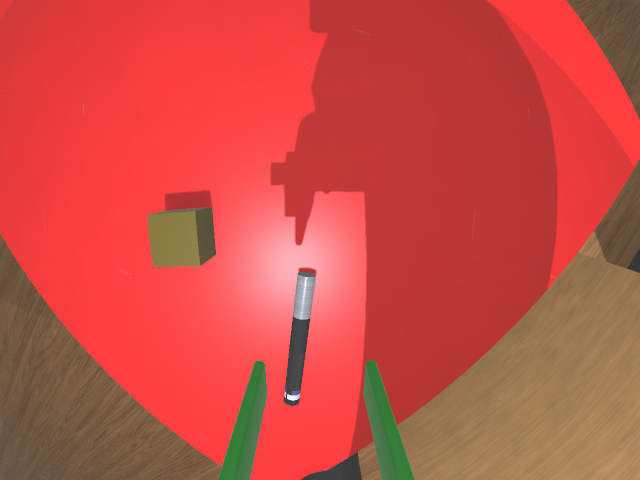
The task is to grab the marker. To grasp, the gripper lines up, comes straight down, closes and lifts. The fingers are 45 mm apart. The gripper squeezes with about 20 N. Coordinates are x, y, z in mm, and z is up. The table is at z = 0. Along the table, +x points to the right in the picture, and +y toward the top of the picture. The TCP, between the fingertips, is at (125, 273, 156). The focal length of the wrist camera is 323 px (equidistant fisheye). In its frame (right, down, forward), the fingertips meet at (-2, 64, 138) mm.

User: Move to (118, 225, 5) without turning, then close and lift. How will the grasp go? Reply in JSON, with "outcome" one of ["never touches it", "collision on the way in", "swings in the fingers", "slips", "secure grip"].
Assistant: {"outcome": "secure grip"}

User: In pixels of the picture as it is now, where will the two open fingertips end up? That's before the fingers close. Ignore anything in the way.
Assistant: (283, 330) and (331, 330)

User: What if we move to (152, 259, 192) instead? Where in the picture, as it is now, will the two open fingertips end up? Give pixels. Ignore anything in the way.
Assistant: (327, 457) and (438, 447)

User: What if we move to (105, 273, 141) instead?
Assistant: (231, 360) and (319, 363)

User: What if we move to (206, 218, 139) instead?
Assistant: (412, 431) and (478, 420)
